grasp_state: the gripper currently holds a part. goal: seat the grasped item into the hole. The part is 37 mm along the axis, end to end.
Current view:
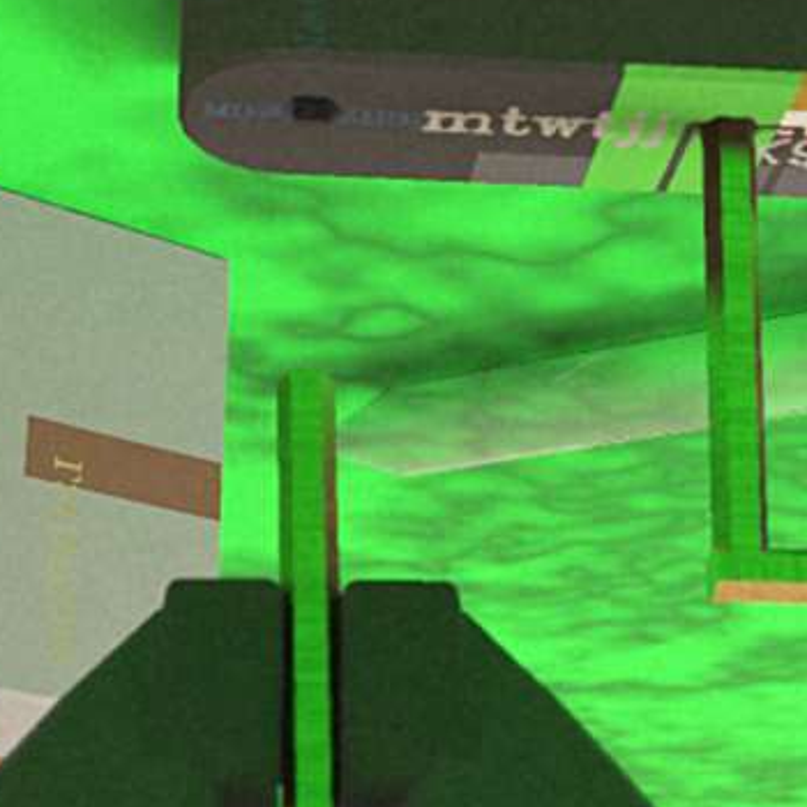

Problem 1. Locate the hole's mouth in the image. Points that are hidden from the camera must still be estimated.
(309,110)
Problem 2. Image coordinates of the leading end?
(305,379)
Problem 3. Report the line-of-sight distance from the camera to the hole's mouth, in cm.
15.1 cm
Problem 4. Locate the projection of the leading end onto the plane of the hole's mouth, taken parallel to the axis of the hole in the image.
(313,80)
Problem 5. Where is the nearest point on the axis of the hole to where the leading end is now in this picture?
(302,403)
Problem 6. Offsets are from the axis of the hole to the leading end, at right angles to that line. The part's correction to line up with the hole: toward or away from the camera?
Away
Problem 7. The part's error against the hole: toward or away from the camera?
Toward
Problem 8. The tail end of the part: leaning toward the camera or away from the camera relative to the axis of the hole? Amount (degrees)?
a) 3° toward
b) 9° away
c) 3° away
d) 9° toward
d
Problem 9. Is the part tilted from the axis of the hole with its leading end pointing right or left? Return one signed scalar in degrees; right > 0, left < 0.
-2
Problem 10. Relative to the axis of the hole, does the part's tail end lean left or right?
Right
